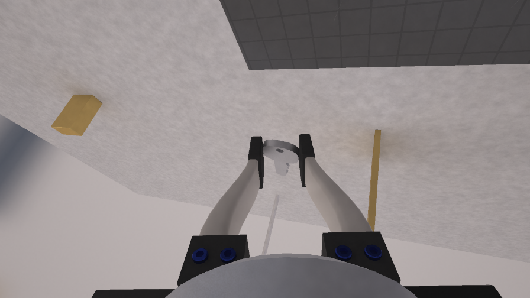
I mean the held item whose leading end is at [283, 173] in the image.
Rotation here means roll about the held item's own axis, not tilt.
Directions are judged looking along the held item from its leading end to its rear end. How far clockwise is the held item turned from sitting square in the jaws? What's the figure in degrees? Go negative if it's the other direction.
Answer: -16
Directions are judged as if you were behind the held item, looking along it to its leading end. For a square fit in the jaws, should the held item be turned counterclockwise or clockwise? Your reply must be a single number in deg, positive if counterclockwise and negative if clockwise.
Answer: 16
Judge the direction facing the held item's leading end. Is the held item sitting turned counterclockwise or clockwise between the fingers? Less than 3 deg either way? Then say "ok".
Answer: Counterclockwise
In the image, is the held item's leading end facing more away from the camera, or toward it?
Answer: Away
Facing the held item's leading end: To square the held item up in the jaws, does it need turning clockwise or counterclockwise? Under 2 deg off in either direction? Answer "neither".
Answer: Clockwise
